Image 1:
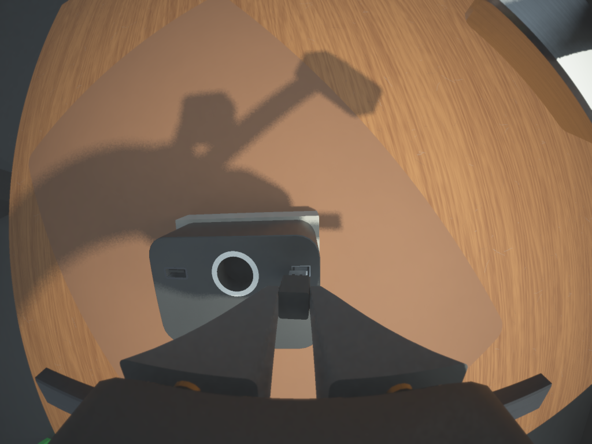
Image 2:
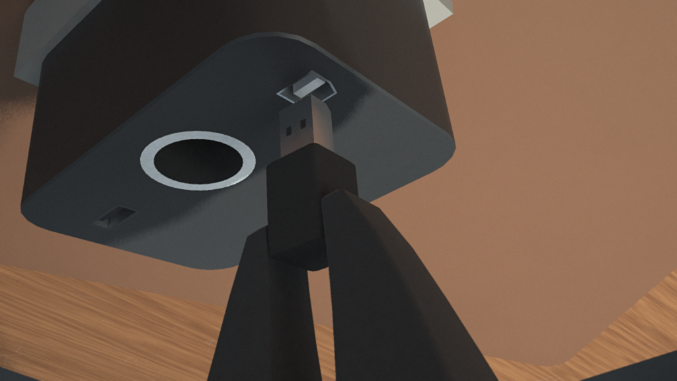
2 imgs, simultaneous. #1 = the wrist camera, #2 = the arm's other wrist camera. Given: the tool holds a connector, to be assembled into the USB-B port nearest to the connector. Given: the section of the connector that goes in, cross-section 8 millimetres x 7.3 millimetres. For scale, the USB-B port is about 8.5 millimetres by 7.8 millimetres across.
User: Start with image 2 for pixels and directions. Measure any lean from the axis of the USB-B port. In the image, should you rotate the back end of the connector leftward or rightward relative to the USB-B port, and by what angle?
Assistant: Rightward, 2°
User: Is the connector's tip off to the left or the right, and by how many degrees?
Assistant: The right, 2°
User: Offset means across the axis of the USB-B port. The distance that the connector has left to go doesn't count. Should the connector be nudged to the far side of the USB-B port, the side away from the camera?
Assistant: No
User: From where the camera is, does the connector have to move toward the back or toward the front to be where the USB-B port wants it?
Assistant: front
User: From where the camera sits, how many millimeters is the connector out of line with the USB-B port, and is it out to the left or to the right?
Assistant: 0.8 mm, to the left
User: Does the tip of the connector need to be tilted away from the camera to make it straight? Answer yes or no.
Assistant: yes
